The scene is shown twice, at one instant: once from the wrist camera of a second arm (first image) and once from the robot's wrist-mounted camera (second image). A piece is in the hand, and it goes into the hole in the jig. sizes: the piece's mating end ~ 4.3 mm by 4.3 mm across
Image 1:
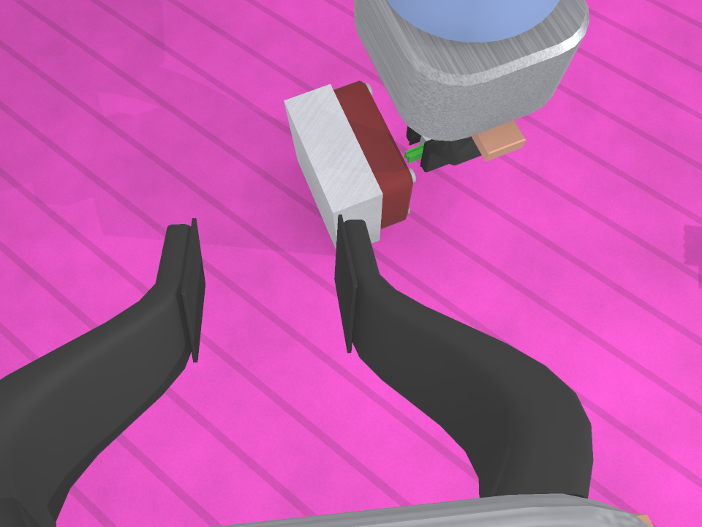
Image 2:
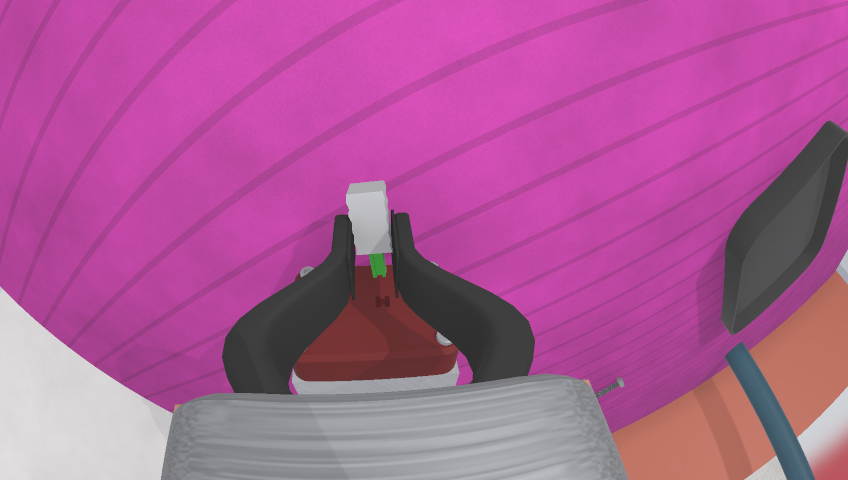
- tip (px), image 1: x=406, y=157
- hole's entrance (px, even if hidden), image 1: x=389, y=160
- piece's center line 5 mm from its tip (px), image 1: x=415, y=153
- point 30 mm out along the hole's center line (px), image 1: x=448, y=138
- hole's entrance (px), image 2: x=382, y=301
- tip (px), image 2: x=380, y=273
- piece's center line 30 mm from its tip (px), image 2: x=366, y=192
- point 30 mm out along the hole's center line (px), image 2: x=380, y=234
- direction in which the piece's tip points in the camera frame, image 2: [0.07, 0.84, 0.53]
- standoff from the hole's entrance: 9 mm
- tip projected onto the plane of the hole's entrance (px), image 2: x=380, y=291
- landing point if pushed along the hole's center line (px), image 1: x=388, y=164
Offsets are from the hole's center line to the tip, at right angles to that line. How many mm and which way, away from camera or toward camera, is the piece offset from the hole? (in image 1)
4 mm away from the camera.
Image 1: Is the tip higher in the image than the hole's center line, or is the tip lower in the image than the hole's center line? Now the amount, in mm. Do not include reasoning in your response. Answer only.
lower, 2 mm
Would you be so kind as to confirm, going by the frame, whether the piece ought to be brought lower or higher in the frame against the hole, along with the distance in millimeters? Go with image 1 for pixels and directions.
Higher, 2 mm
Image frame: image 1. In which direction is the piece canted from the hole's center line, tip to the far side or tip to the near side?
near side
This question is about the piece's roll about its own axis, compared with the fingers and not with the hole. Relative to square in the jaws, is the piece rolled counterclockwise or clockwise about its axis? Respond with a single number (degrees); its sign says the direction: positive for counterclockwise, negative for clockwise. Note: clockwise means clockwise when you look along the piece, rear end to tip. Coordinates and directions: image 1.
-6
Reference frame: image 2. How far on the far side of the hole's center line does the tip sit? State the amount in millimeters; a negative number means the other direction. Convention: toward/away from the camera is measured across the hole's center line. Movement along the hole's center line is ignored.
5
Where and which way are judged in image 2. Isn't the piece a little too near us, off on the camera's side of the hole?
No
